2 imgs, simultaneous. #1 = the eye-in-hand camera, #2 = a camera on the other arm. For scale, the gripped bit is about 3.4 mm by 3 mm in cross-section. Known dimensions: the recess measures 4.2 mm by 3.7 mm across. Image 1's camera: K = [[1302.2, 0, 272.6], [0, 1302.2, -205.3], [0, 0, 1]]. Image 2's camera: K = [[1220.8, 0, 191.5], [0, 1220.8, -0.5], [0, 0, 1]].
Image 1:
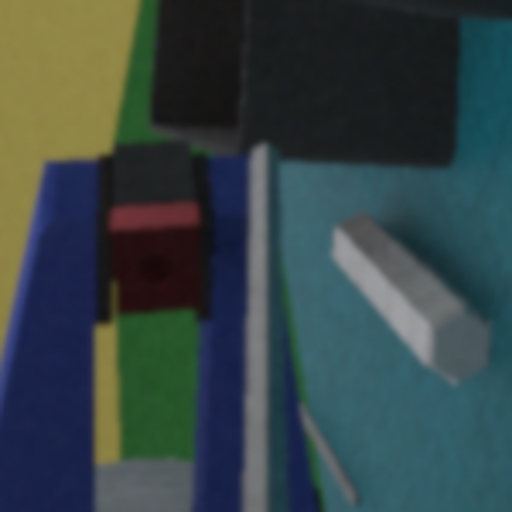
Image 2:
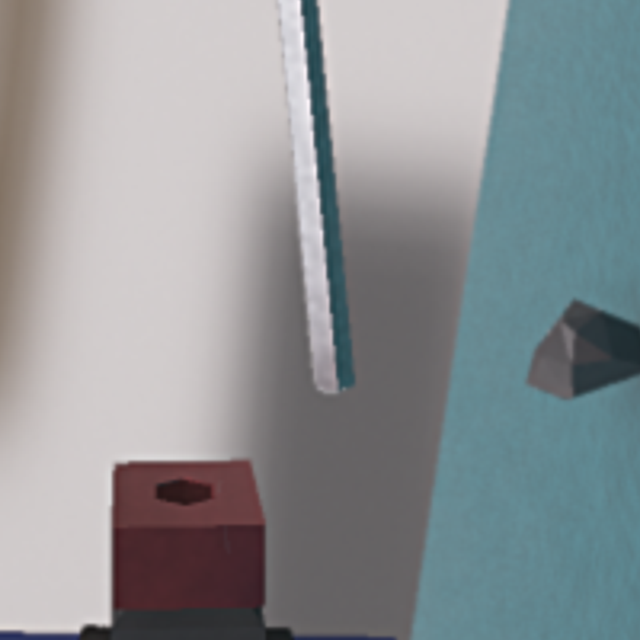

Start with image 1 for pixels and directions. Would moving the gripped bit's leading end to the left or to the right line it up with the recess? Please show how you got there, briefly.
Leading end at (265, 157), recess at (156, 270)
Gap along the axis ≈ 2.4 mm
Pushed straight in, it lands at (263, 148)
Its miss has a component of 122.1 px to the right
Scale that way ≈ 9.14 px/mm
Offset = 122.1 / 9.14 = 13.4 mm
So: left
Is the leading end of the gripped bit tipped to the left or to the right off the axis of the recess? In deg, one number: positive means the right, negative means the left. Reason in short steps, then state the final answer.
Leading end at (265, 157)
50 mm back along its center line: (266, 484)
If it were straight, that would be at (340, 459)
The difference has a component of 77.3 px to the left
At about 14.29 px/mm, that's 77.3 / 14.29 = 5.4 mm
Its back end leans asin(5.4 / 50) = 6° that way, so its leading end points to the right
So: 6
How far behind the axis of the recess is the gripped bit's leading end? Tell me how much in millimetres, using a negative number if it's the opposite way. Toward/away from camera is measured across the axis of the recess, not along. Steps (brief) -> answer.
Image 1: leading end at (265, 157), recess at (156, 270)
Image 2: leading end at (334, 385), recess at (185, 491)
Let g be the gap along the axis, d the offset away from image 1's camera, and s the offset to the right in image 1
s ≈ 13.4 mm
In image 1 it looks -10.5 mm out along the axis: 0.48 g + 0.87 d - 0.08 s = -10.5
In image 2 it looks 7.6 mm out along the axis: 0.92 g - 0.38 d + 0.06 s = 7.6
Solving: g = 2.4 mm, d = -12.1 mm
So: -12.1
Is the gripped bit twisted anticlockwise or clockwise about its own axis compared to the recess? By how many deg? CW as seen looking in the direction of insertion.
Hard to tell from this view: probably between 13° clockwise and 15° anticlockwise. A closer look or another angle would help.
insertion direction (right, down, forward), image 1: [-0.11, -0.15, 0.98]
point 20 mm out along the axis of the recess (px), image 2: (185, 187)
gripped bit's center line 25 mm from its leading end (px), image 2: (303, 63)
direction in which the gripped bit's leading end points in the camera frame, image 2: [0.10, 0.99, 0.05]
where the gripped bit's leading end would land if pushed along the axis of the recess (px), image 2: (334, 415)
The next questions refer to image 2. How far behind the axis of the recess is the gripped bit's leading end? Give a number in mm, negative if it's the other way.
14.6
